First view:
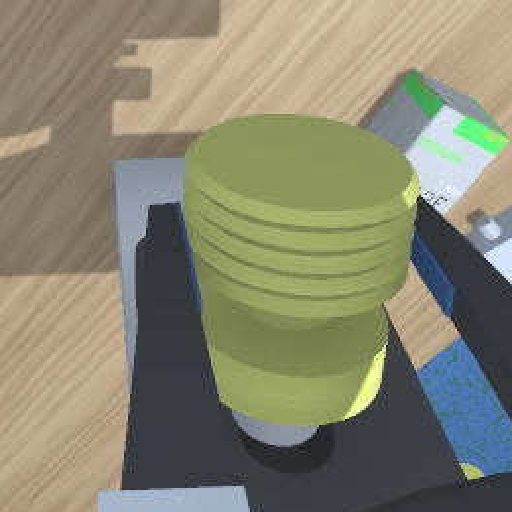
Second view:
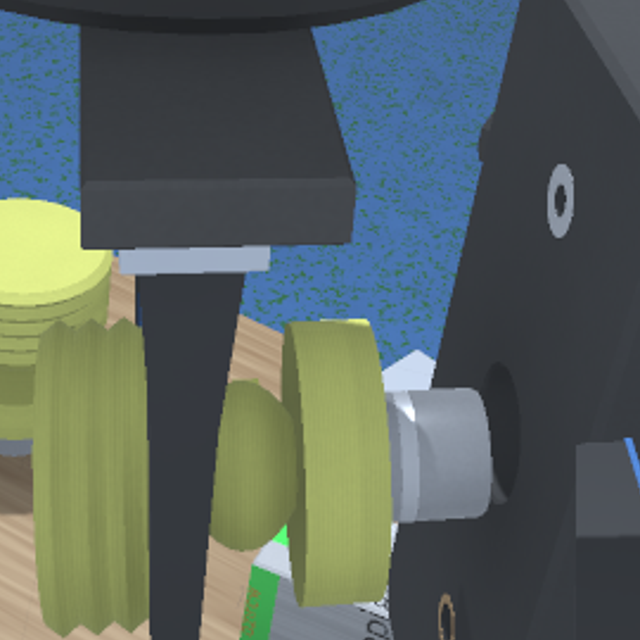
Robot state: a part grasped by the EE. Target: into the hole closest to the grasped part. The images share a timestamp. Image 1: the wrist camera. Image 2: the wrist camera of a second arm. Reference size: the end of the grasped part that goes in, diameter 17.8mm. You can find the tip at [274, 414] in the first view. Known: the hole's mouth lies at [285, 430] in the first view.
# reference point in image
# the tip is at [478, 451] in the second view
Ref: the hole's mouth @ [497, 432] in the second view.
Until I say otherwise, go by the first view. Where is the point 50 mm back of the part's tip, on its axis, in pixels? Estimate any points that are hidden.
[295, 199]

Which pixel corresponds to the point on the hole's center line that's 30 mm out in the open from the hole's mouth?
[297, 320]

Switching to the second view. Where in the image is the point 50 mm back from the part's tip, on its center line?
[114, 472]

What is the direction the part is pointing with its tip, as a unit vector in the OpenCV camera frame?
[0.99, -0.03, 0.16]

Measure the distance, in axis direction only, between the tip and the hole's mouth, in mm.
3.1 mm

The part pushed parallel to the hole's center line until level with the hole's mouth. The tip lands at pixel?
[498, 451]

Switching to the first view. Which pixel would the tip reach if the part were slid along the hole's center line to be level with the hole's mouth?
[273, 424]

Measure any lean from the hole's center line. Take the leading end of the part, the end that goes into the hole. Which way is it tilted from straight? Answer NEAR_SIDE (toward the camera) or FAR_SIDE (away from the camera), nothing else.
NEAR_SIDE

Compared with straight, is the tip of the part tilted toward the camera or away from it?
The tip is tilted 6° toward the camera.

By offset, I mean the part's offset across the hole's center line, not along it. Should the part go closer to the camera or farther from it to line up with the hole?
Closer

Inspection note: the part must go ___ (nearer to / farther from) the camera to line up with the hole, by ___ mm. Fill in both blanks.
Nearer to, 0.9 mm

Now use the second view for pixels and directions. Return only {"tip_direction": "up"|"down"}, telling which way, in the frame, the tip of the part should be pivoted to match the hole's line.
{"tip_direction": "down"}
